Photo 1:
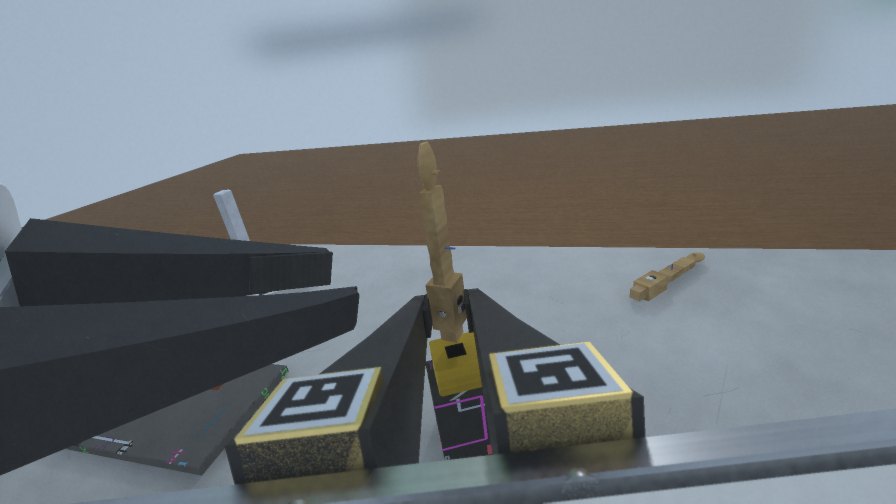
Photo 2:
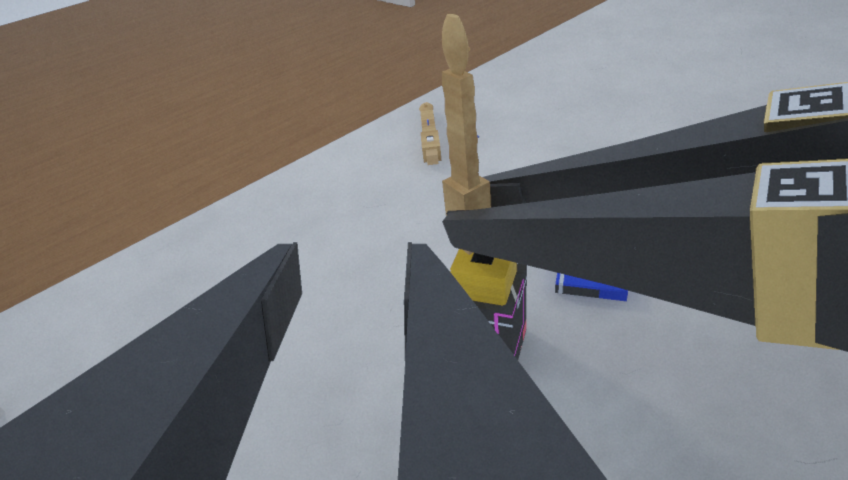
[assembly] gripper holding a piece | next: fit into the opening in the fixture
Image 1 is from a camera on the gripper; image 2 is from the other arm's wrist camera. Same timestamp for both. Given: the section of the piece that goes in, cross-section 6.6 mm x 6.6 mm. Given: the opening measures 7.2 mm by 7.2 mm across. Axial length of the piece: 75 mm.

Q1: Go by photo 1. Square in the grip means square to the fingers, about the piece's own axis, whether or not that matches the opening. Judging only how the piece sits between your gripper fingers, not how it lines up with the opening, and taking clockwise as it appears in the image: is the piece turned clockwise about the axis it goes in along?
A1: Yes
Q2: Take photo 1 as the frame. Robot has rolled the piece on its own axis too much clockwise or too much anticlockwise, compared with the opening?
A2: clockwise
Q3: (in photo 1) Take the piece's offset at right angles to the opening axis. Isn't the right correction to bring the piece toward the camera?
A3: Yes
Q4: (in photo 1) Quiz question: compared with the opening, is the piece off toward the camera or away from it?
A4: Away from it
